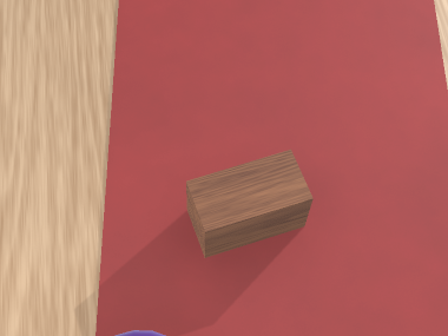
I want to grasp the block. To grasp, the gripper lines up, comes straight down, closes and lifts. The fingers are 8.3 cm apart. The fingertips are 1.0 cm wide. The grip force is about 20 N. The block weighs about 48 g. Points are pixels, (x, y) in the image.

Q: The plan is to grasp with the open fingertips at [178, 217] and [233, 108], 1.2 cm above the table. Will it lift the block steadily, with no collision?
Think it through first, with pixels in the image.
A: Way in: clear.
The fingers overlap it by 2.6 cm from their tips.
They only catch its edge, so the first finger pushes it aside.
Answer: No.
